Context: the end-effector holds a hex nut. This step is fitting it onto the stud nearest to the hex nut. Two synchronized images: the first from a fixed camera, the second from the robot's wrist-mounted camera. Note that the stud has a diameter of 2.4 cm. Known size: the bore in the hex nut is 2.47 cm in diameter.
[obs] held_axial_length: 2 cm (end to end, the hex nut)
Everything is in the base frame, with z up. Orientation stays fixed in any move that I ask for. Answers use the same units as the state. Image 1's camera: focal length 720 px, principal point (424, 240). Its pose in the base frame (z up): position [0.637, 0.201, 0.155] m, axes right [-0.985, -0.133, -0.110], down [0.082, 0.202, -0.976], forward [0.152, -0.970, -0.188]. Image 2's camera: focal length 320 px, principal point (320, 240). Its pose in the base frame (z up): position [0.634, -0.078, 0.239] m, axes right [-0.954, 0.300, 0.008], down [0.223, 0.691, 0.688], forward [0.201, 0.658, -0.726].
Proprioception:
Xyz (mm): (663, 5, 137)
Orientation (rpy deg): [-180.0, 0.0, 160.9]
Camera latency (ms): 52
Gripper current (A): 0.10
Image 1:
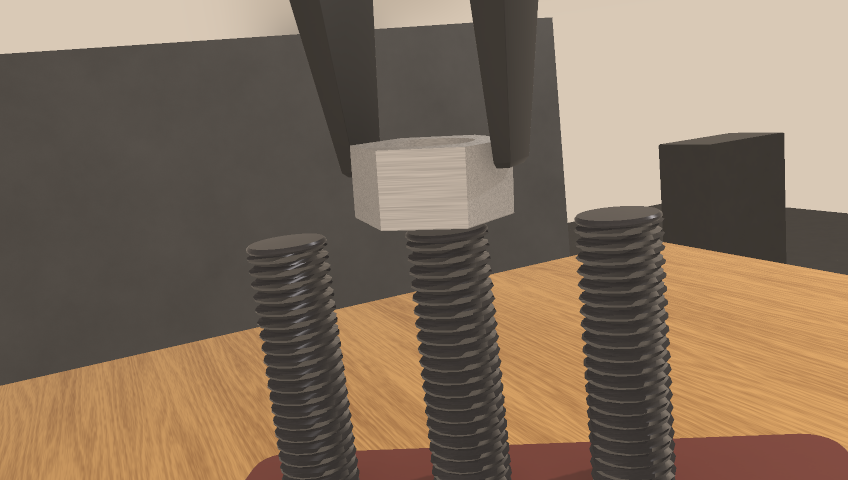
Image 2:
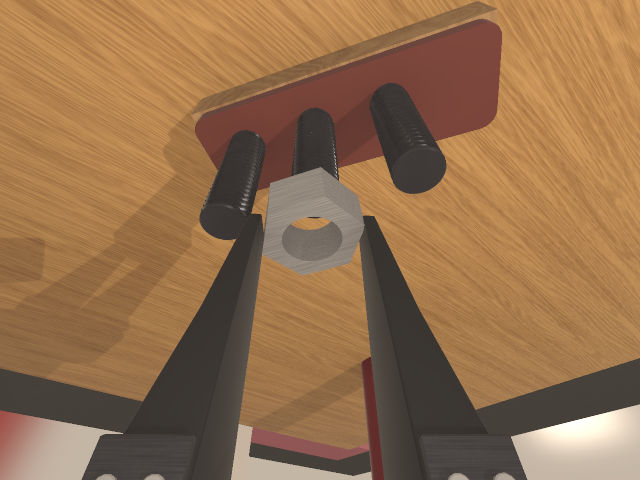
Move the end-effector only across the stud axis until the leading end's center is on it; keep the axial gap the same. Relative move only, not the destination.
(-3, -2, 0)

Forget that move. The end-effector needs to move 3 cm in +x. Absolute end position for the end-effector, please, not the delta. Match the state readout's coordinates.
(693, 5, 137)
